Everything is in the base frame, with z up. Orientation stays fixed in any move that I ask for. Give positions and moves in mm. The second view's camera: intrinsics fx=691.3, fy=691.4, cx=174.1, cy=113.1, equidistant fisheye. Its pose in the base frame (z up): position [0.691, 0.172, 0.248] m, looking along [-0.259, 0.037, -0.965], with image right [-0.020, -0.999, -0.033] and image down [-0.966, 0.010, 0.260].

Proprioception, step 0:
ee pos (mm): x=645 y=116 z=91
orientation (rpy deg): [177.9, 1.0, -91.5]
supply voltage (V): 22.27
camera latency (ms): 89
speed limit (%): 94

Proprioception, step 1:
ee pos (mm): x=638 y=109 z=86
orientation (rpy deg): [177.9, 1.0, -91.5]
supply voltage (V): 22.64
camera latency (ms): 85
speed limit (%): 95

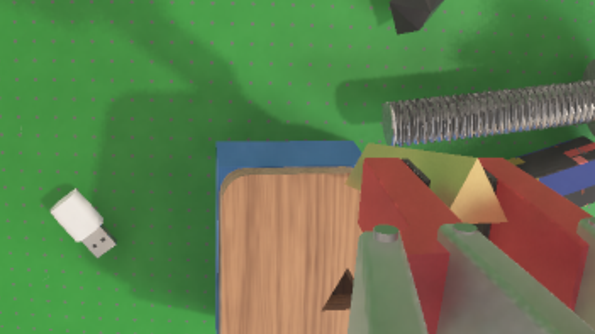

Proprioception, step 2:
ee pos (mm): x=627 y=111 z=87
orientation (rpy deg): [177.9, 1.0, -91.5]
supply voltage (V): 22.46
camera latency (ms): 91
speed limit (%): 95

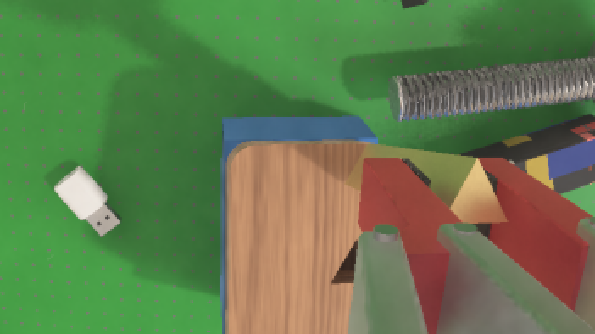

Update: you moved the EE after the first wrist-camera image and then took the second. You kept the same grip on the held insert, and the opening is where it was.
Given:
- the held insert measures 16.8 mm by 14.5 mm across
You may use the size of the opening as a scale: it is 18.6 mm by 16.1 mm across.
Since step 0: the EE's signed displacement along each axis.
x=-18 y=-5 z=-4
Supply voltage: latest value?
22.46 V
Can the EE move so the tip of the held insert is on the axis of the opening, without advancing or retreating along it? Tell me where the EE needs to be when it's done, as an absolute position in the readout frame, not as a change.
x=593 y=114 z=96
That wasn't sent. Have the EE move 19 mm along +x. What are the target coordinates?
x=646 y=111 z=87
